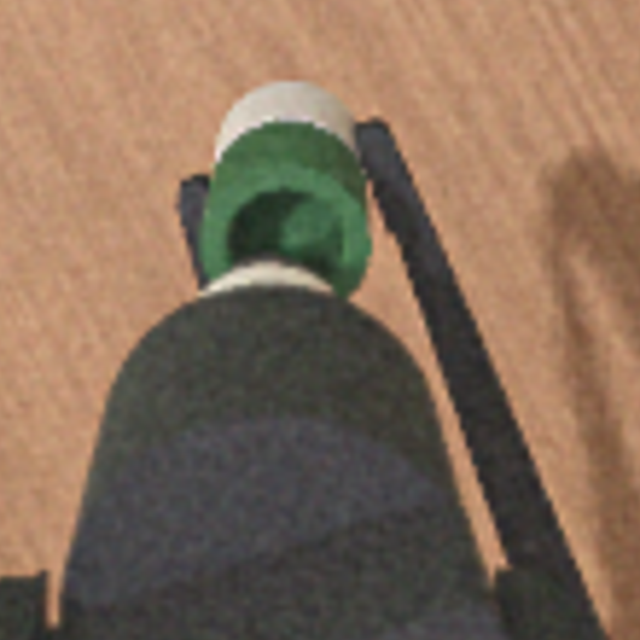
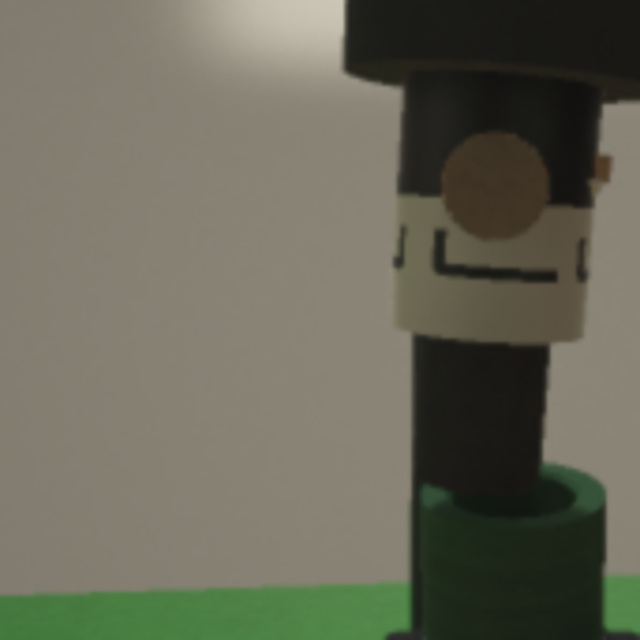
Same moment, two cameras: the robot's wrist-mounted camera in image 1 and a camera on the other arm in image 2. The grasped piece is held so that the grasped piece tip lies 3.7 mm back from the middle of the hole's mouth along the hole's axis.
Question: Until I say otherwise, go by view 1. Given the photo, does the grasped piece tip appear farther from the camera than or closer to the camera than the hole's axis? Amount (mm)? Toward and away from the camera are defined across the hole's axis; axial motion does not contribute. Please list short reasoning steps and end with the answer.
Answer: View 1: tip at (268, 307), hole at (285, 246)
View 2: tip at (476, 477), hole at (513, 491)
Let g be the gap along the axis, d the offset away from view 1's camera, and s the offset to the right in view 1
s ≈ -1.6 mm
In view 1 it looks 7.4 mm out along the axis: 0.39 g + 0.92 d + 0.01 s = 7.4
In view 2 it looks 1.5 mm out along the axis: 0.93 g - 0.34 d - 0.14 s = 1.5
Solving: g = 3.7 mm, d = 6.5 mm
Answer: farther, 6.5 mm
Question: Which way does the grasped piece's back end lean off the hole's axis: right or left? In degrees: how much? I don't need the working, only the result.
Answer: right, 2°
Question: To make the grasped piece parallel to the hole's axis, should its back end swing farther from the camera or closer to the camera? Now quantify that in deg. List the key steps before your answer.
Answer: If it were straight, the grasped piece would be seen about 25° from end-on
It's seen about 19° from end-on
Its back end leans 25 - 19 = 6° closer to the camera, so its tip points farther from the camera
Answer: farther, 6°
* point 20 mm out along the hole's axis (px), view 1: (281, 318)
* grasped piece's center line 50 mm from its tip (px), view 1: (270, 487)
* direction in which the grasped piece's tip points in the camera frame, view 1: [0.01, -0.15, 0.99]
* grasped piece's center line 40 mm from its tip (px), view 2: (503, 96)
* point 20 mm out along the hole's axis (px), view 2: (513, 317)
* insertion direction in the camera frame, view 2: [0.00, 0.98, 0.21]
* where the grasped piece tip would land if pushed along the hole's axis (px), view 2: (476, 509)
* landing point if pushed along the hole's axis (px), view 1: (269, 294)
